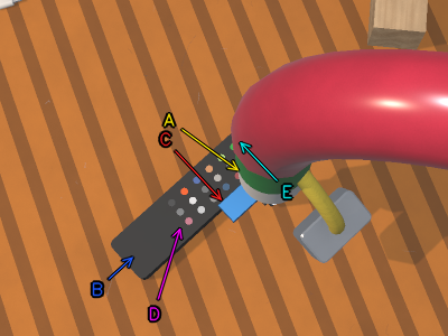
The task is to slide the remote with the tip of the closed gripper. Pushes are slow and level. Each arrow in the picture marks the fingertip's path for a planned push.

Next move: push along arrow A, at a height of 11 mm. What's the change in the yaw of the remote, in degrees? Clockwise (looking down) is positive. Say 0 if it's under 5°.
22
